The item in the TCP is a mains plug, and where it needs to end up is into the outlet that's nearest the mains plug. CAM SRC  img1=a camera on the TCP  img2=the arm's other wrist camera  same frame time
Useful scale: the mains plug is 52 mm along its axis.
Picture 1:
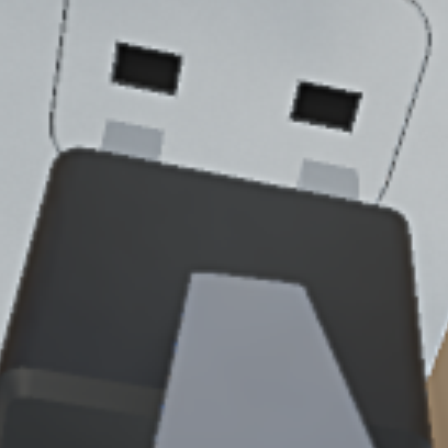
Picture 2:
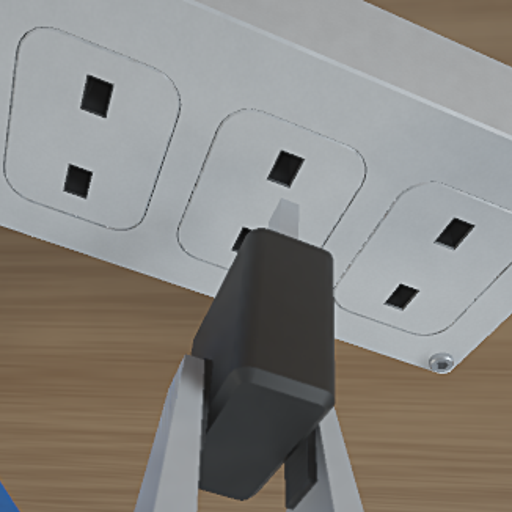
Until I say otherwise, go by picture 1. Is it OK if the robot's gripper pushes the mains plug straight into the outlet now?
Yes. It's lined up and straight, so guide it straight in.
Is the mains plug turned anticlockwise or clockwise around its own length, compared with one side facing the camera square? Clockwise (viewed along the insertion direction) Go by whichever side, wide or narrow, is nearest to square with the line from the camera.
clockwise
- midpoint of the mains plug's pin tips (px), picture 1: (231, 157)
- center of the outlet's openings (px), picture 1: (237, 88)
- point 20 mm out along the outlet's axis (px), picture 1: (229, 178)
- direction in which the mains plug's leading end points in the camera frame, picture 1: [-0.04, -0.63, 0.78]
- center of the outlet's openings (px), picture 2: (265, 208)
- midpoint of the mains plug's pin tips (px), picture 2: (262, 250)
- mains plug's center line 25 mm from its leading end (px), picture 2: (254, 333)
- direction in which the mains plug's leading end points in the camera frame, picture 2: [0.12, -0.76, 0.63]
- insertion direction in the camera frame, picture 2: [0.11, -0.77, 0.63]
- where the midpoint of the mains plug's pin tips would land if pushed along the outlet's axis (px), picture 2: (266, 208)
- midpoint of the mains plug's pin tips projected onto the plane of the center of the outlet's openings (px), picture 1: (236, 90)
